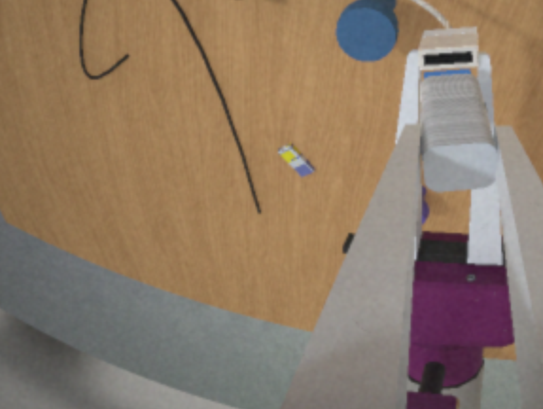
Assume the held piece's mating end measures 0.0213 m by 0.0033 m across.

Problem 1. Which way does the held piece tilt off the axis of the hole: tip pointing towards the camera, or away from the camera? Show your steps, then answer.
Tip at (447, 73)
50 mm back along its center line: (455, 134)
If it were straight, that would be at (439, 124)
The difference has a component of 7.3 px away from the camera
At about 2.36 px/mm, that's 7.3 / 2.36 = 3.1 mm
Its back end leans asin(3.1 / 50) = 4° that way, so its tip points towards the camera
=> Towards

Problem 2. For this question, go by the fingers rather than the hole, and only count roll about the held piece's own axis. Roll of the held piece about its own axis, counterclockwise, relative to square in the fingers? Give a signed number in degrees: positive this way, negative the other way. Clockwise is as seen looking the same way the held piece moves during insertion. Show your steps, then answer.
Across its tip, its midline runs from (425, 75) to (468, 71)
Square in the fingers, that would run from (425, 73) to (468, 73)
So it's rolled about 5° counterclockwise
=> 5

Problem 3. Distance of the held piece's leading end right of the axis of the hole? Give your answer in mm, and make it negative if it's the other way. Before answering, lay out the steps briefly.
Tip at (447, 73), hole at (448, 58)
Gap along the axis ≈ 11.7 mm
Pushed straight in, it lands at (448, 64)
Its miss has a component of 1.4 px right
Scale that way ≈ 2.06 px/mm
Offset = 1.4 / 2.06 = 0.7 mm
=> 0.7
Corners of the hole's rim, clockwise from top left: (422, 54), (472, 51), (473, 62), (424, 65)
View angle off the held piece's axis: 27 deg
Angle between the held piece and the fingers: 4 deg
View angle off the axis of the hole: 21 deg
